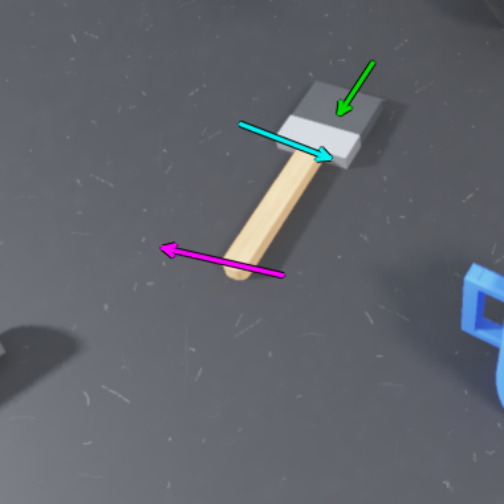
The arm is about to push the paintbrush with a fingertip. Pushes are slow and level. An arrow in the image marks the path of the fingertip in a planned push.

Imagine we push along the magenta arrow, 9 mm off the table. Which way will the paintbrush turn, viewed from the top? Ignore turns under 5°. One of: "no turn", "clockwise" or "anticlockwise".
clockwise
